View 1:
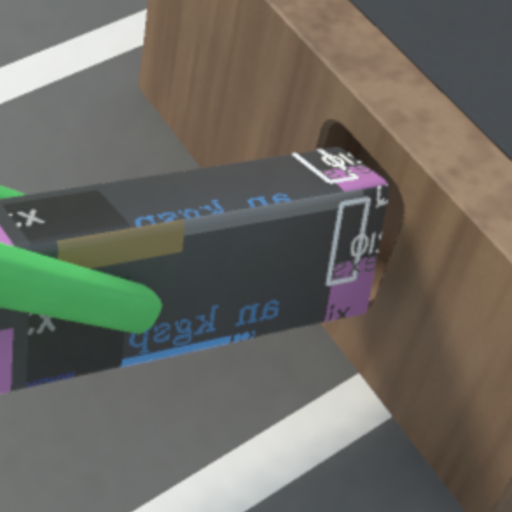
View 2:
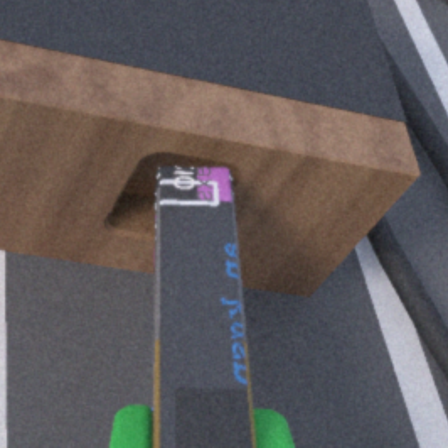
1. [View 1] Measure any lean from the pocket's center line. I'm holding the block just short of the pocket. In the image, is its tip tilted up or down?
Down
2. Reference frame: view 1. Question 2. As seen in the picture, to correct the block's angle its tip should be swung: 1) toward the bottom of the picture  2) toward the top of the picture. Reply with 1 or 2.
2
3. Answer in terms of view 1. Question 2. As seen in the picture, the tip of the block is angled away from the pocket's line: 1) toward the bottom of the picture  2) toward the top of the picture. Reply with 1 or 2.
1
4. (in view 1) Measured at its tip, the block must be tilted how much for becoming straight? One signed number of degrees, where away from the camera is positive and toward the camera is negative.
-4°
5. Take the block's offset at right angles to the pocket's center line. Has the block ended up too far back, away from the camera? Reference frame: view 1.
No
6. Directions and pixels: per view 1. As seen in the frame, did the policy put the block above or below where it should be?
Below
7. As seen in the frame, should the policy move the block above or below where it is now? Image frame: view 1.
Above
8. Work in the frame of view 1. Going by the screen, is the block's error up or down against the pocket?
The error is down on the screen.
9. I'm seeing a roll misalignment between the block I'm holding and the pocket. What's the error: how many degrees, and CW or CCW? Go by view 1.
18° CCW
